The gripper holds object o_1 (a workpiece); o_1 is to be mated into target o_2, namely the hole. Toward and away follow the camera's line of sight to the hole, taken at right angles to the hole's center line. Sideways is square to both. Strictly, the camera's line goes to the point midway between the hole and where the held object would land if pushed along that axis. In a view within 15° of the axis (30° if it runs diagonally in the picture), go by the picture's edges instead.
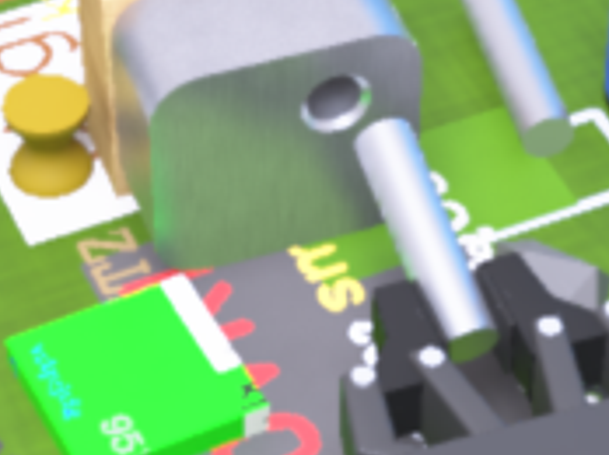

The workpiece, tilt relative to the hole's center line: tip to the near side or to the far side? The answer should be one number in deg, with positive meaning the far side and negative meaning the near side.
-11
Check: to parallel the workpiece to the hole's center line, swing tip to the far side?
yes
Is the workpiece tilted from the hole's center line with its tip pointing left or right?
right
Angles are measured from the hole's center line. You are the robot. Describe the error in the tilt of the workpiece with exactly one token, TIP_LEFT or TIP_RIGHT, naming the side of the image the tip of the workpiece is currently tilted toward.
TIP_RIGHT
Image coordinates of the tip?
(382, 137)
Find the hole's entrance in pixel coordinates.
(336, 103)
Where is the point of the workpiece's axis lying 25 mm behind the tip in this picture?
(420, 228)
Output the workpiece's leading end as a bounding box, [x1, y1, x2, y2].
[354, 119, 411, 155]
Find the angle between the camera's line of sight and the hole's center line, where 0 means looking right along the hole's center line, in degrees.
47
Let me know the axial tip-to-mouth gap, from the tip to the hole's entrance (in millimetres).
17.1
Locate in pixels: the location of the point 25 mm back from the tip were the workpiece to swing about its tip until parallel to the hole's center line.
(423, 212)
